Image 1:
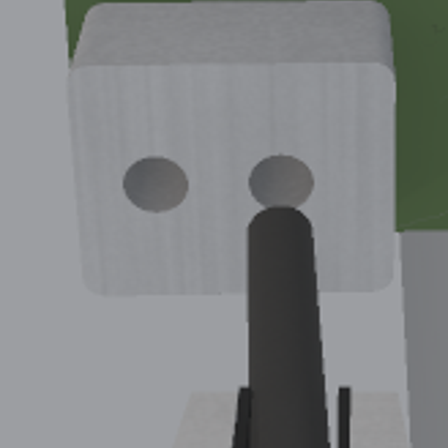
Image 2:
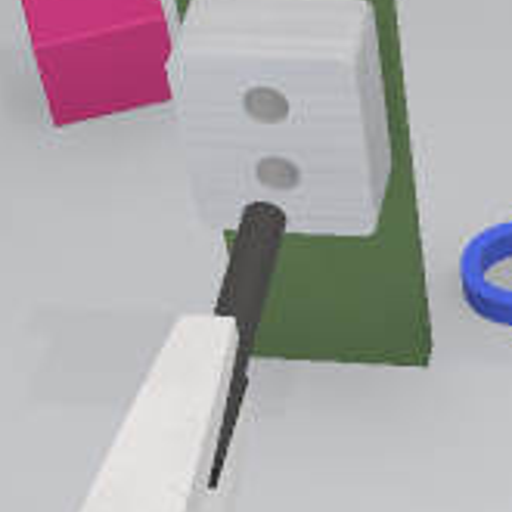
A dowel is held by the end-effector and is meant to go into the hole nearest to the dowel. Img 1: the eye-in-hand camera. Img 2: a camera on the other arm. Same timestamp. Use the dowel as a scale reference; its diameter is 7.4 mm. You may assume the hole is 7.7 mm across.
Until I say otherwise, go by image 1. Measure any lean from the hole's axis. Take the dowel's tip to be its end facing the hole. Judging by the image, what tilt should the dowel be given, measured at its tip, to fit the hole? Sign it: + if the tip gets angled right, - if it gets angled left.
3°
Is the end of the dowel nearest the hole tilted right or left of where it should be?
left
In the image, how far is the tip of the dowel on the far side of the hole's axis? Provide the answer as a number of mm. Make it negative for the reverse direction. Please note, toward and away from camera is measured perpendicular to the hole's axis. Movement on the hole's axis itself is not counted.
0.0
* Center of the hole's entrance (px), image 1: (281, 183)
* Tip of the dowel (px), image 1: (279, 233)
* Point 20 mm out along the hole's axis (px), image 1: (277, 281)
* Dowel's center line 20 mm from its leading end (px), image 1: (285, 343)
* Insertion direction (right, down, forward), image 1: [-0.03, -0.41, 0.91]
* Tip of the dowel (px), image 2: (264, 217)
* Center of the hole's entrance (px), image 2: (277, 174)
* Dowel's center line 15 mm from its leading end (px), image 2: (246, 283)
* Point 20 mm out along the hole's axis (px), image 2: (253, 255)
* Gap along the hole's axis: 10.8 mm
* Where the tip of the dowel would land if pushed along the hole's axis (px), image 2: (277, 174)
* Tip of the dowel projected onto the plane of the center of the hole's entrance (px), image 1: (281, 183)
